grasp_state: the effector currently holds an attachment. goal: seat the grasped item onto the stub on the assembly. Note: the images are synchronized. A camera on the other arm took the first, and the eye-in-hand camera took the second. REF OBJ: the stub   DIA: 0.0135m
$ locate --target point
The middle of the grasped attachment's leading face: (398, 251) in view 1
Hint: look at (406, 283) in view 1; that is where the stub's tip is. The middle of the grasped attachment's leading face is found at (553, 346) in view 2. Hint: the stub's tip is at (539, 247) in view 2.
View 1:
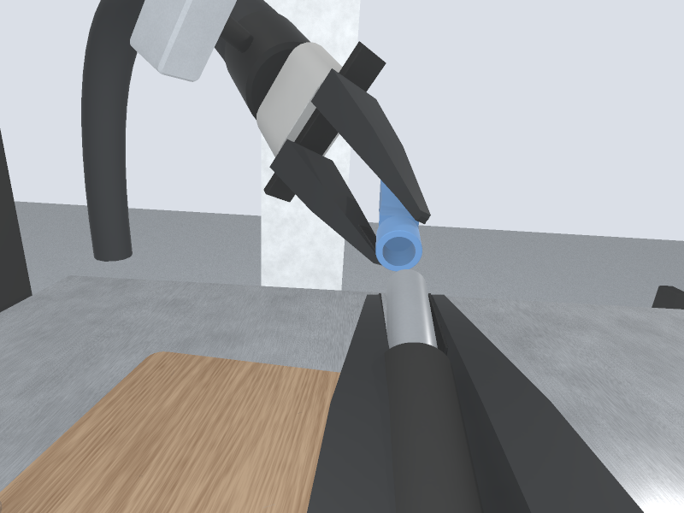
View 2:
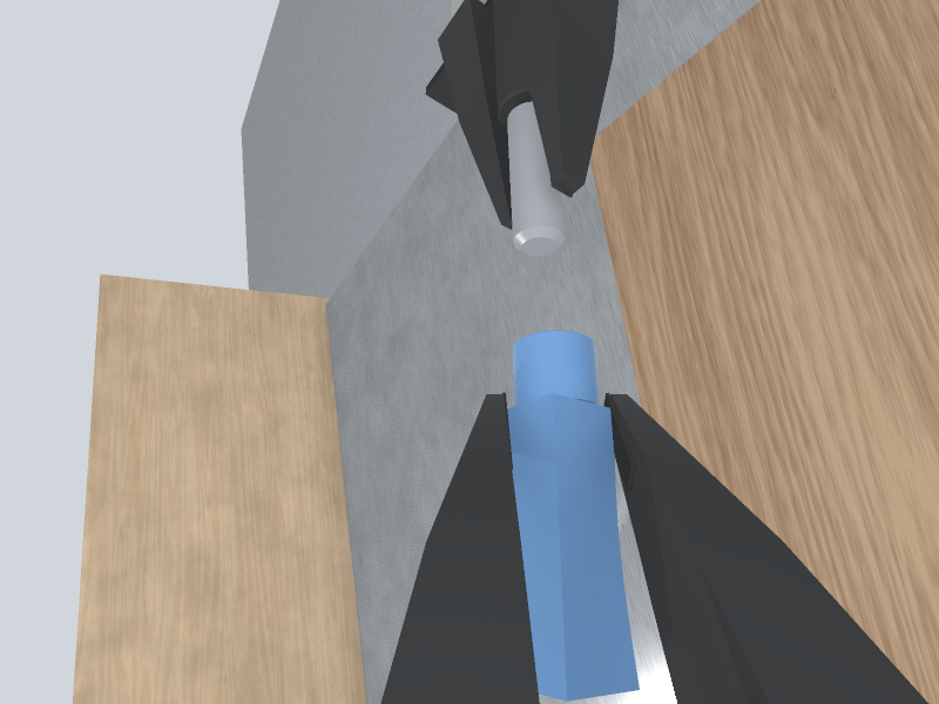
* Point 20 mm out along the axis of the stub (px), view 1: (404, 259)
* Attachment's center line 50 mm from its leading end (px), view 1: (395, 209)
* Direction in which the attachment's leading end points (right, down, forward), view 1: [-0.10, 0.46, -0.88]
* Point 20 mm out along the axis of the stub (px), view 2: (543, 316)
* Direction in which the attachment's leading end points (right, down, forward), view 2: [0.01, -0.93, 0.38]
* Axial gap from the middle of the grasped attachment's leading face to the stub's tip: 28 mm
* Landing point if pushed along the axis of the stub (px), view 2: (546, 244)
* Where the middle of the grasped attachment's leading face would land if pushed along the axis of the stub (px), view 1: (400, 285)
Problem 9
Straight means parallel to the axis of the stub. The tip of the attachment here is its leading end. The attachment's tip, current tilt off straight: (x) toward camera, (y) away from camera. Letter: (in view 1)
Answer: y
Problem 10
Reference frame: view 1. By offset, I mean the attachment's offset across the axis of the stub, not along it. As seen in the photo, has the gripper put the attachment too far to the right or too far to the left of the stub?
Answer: It has put it too far to the left.
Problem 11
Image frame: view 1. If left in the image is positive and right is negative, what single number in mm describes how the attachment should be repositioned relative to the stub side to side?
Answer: -2 mm
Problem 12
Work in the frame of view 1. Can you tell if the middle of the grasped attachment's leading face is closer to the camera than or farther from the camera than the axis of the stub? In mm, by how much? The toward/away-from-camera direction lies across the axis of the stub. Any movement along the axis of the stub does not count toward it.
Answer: Farther, 1 mm
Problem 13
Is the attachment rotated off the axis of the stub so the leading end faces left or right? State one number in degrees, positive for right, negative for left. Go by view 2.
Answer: 1
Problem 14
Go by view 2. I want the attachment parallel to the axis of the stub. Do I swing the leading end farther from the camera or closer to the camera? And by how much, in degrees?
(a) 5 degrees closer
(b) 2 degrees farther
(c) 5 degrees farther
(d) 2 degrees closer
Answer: d
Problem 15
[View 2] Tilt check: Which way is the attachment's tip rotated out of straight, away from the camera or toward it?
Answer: The tip is rotated 2° away from the camera.
